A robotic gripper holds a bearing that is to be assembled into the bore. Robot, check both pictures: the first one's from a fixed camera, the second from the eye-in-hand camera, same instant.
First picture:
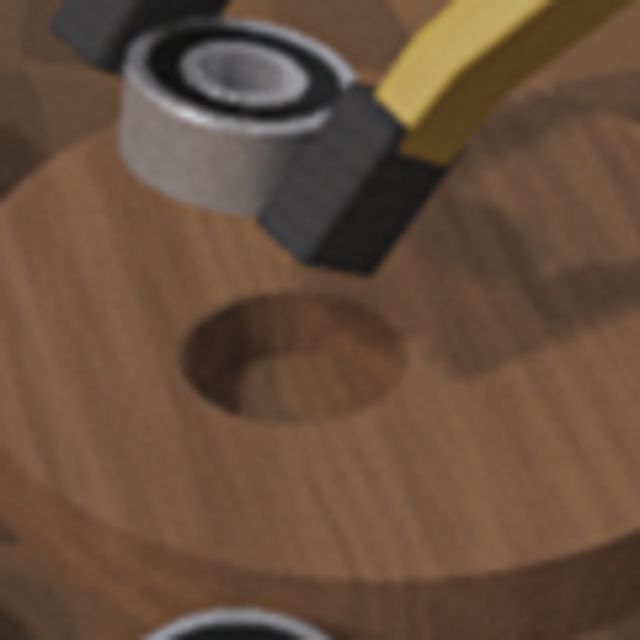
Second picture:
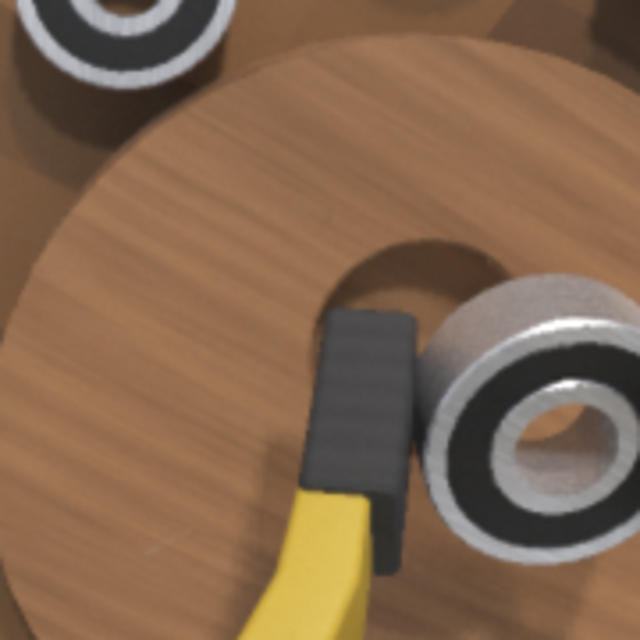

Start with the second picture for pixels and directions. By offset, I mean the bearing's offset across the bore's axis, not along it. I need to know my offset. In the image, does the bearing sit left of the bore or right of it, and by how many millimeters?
Right of it, 5.0 mm
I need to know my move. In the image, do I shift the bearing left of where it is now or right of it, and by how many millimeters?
Left of it, 5.0 mm
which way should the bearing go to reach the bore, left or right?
left
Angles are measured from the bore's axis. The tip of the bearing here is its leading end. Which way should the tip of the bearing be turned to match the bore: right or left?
Left
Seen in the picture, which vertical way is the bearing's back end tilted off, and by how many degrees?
Down, 9.3°
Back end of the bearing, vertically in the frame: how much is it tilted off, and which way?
9.3°, down
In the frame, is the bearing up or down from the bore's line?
It's up from the line in the frame.
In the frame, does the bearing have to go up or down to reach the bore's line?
It has to go down in the frame.
